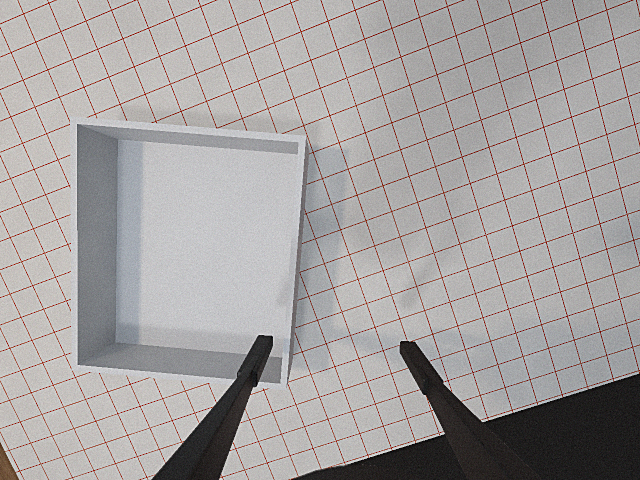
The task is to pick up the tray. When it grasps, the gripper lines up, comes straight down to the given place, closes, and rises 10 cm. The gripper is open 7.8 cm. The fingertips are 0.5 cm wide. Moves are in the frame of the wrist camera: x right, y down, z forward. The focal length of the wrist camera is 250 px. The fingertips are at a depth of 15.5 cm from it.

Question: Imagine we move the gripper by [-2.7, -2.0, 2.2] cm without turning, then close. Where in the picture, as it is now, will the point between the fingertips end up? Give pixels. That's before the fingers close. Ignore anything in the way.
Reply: [296, 302]

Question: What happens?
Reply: It's held firmly, and lifts cleanly.
